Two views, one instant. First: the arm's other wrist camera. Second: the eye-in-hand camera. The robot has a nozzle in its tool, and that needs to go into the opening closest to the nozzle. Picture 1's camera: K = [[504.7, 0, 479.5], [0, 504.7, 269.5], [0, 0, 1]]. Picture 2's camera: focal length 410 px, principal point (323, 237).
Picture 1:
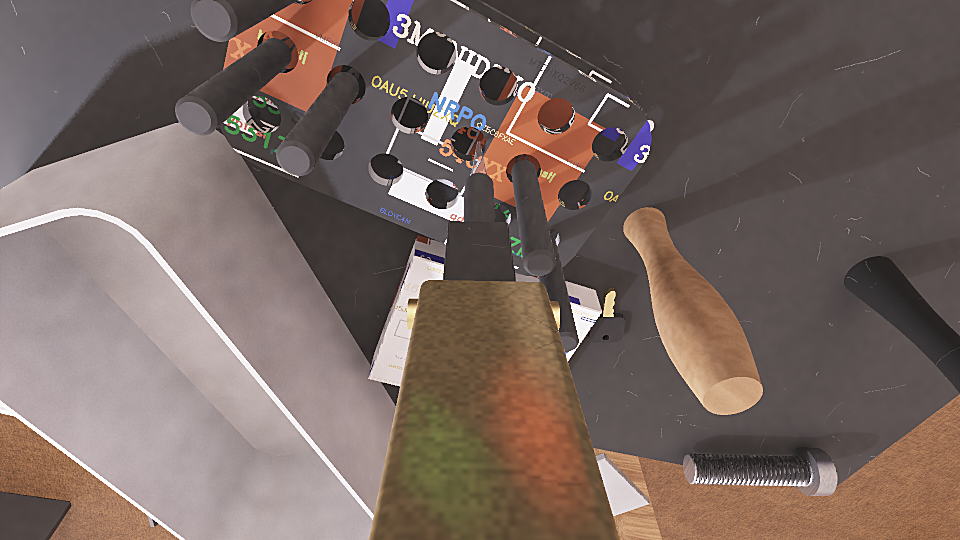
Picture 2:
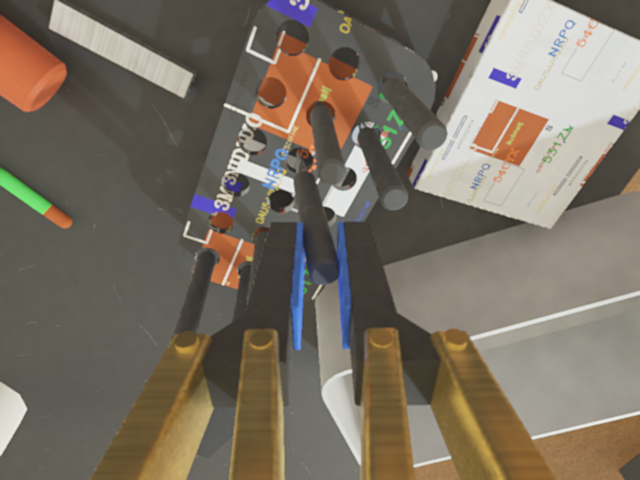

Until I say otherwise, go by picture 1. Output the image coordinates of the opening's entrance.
(468, 144)
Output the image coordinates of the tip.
(478, 142)
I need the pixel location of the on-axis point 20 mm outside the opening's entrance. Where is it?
(467, 167)
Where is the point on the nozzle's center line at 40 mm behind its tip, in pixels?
(479, 202)
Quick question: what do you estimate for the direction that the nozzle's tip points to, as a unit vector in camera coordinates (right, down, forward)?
[0.00, -0.65, 0.76]
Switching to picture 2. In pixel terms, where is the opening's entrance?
(299, 160)
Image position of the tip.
(298, 153)
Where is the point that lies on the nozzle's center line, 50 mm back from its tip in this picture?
(309, 205)
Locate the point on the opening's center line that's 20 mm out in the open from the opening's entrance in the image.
(300, 179)
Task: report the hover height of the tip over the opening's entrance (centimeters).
0.02 cm
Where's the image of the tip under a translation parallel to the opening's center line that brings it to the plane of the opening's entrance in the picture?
(298, 153)
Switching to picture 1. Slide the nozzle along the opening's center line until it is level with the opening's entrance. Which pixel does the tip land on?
(478, 142)
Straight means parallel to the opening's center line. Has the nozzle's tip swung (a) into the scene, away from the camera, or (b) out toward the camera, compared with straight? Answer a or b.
b
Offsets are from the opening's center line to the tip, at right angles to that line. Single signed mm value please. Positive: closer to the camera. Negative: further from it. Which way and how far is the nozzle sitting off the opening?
0.6
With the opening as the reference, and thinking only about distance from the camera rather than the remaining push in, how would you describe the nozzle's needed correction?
Further from the camera
